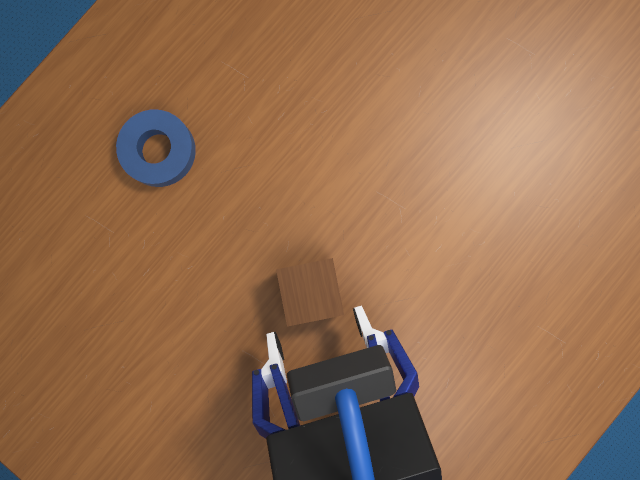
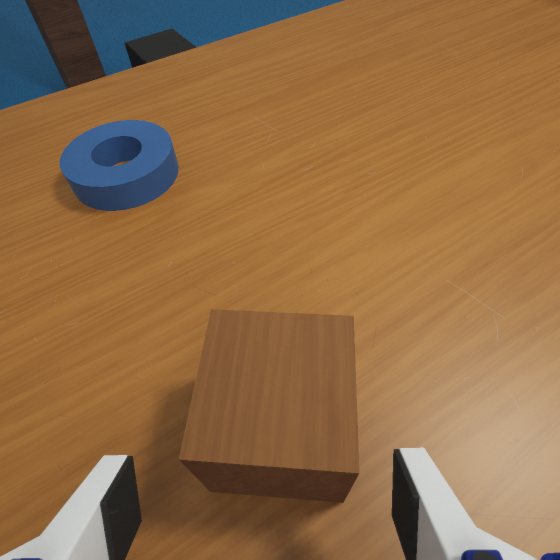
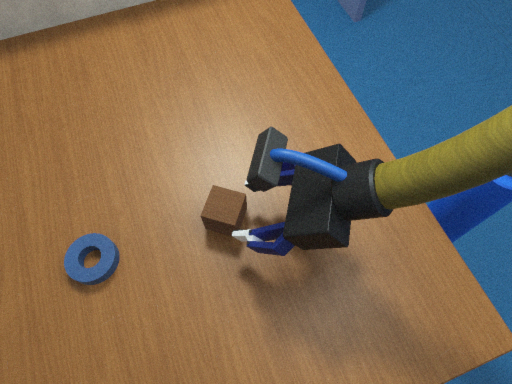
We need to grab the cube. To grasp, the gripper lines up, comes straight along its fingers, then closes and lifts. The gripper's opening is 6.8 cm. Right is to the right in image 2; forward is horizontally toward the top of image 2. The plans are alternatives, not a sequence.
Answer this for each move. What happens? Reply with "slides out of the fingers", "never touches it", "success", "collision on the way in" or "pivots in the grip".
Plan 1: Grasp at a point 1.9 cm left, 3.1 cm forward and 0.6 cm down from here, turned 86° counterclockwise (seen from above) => success
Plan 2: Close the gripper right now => never touches it
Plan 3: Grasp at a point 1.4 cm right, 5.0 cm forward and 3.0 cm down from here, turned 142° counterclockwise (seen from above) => slides out of the fingers
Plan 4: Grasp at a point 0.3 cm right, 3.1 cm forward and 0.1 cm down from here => success
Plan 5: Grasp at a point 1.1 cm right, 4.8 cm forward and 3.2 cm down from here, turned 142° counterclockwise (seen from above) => slides out of the fingers
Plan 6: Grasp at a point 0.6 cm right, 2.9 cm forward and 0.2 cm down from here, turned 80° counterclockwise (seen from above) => success
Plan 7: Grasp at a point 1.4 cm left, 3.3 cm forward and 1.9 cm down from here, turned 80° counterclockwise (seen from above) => success
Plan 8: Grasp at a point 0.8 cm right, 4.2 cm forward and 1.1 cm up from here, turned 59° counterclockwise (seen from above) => never touches it
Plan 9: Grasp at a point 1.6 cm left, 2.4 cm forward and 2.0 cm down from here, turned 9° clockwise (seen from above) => collision on the way in
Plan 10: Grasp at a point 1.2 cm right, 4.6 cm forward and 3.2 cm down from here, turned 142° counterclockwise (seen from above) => slides out of the fingers
